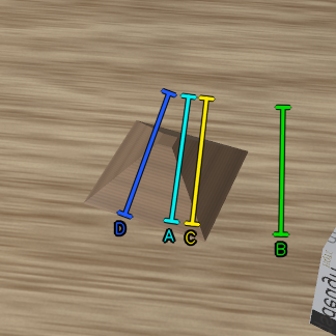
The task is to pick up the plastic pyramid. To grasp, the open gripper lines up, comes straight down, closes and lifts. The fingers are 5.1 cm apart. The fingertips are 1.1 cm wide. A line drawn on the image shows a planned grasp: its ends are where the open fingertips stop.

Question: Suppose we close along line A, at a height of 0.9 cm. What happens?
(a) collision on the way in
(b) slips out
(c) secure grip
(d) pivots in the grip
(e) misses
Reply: b
